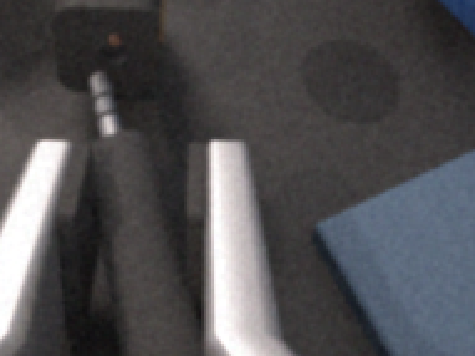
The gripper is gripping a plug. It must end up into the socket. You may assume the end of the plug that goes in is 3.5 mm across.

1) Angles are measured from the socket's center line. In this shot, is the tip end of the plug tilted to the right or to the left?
It's tilted to the left.

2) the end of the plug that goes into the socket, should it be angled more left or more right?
right
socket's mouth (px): (114, 57)
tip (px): (98, 77)
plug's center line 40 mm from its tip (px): (159, 332)
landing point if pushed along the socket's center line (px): (101, 56)
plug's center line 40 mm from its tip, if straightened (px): (66, 348)
